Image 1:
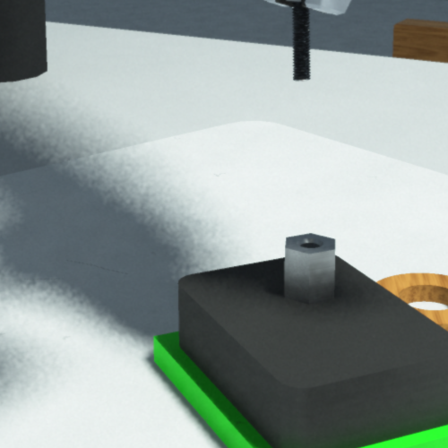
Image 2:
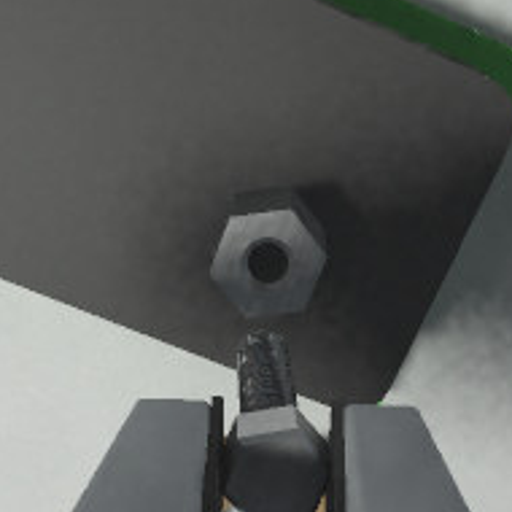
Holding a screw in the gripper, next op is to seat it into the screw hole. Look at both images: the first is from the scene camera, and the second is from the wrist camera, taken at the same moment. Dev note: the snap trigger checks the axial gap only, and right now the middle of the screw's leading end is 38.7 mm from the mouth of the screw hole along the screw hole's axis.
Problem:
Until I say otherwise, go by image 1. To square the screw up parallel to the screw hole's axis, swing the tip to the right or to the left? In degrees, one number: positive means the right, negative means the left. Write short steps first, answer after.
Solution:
Tip at (301, 79)
10 mm back along its center line: (301, 33)
If it were straight, that would be at (302, 34)
The difference has a component of 1.2 px to the left
At about 4.7 px/mm, that's 1.2 / 4.7 = 0.3 mm
Its rear end leans asin(0.3 / 10) = 2° that way, so its tip points to the right
So: -2

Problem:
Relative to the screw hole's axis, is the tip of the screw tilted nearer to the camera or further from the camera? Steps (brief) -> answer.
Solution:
If it were straight, the screw would be seen about 76° from end-on
It's seen about 80° from end-on
Its rear end leans 80 - 76 = 4° further from the camera, so its tip points nearer to the camera
So: nearer

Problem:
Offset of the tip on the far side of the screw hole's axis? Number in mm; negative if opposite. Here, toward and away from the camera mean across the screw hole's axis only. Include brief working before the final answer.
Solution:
Image 1: tip at (301, 79), screw hole at (310, 243)
Image 2: tip at (262, 353), screw hole at (267, 264)
Let g be the gap along the axis, d the offset away from image 1's camera, and s the offset to the right in image 1
s ≈ -2.5 mm
In image 1 it looks 35.0 mm out along the axis: 0.93 g + 0.37 d = 35.0
In image 2 it looks 0.1 mm across the axis (right is positive): 0.68 d - 0.74 s = 0.1
Solving: g = 38.7 mm, d = -2.6 mm
So: -2.6

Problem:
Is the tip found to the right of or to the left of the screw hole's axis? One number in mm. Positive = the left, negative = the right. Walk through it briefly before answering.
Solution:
Tip at (301, 79), screw hole at (310, 243)
Gap along the axis ≈ 38.7 mm
Pushed straight in, it lands at (299, 247)
Its miss has a component of 10.9 px to the left
Scale that way ≈ 4.44 px/mm
Offset = 10.9 / 4.44 = 2.5 mm
So: 2.5

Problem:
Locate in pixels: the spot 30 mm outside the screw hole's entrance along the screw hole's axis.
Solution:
(312, 115)

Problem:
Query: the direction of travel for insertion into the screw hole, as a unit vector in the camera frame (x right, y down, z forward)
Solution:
[0.01, 0.96, 0.28]

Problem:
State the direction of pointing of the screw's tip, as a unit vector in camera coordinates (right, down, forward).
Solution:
[0.03, 0.98, 0.21]

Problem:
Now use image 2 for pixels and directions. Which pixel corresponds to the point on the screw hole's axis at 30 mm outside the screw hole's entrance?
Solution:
(261, 358)

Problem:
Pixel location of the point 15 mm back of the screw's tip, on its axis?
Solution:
(271, 438)

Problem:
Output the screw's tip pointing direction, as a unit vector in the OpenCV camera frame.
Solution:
[-0.03, -0.47, 0.88]

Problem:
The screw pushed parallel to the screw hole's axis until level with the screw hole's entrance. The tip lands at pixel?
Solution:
(270, 232)

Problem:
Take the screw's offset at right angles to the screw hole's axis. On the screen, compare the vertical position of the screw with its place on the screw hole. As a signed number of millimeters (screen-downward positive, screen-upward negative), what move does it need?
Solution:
+3.5 mm

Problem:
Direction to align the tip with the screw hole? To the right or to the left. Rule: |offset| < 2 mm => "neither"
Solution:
neither

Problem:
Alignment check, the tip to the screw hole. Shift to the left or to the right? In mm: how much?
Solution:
0.3 mm left
